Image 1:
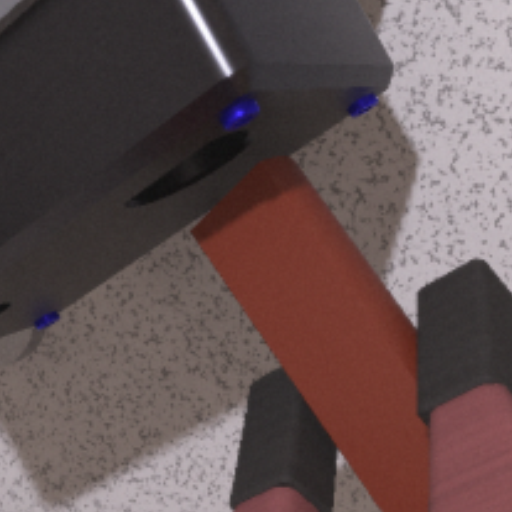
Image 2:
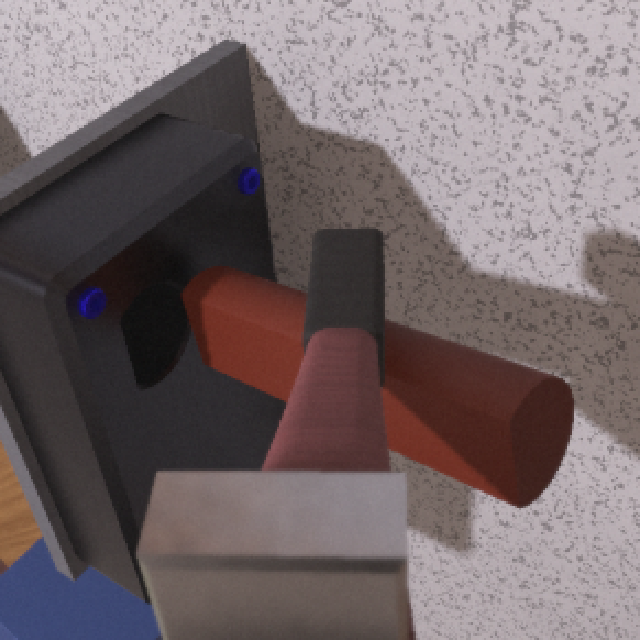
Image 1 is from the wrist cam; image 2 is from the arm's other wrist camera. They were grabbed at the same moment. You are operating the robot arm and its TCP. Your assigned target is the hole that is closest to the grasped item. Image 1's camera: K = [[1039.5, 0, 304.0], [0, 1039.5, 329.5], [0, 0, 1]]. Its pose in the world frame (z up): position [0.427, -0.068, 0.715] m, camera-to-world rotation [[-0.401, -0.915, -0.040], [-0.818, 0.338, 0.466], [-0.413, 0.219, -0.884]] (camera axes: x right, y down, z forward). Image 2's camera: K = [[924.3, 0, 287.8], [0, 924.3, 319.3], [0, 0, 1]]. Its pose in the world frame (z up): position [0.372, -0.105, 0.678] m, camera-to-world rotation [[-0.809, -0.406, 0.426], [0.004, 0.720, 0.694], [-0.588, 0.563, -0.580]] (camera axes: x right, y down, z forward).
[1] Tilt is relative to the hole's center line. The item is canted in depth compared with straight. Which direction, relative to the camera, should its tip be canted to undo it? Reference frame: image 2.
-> Toward the camera
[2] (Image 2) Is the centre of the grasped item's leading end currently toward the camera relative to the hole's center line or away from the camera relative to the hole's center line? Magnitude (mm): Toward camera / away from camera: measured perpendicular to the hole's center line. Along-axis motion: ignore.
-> Away, 5.3 mm
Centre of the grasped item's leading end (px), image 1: (243, 197)
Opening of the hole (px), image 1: (190, 169)
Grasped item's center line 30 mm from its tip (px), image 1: (386, 402)
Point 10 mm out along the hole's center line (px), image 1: (233, 246)
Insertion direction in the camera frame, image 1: [-0.49, -0.87, 0.01]
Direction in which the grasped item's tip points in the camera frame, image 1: [-0.56, -0.80, 0.21]
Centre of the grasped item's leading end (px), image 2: (214, 315)
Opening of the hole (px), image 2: (154, 336)
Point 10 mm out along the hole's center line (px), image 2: (205, 359)
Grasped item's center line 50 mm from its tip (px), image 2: (497, 427)
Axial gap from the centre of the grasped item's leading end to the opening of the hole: 4.6 mm
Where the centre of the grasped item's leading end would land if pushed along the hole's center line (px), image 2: (191, 305)
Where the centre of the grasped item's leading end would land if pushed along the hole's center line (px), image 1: (224, 164)
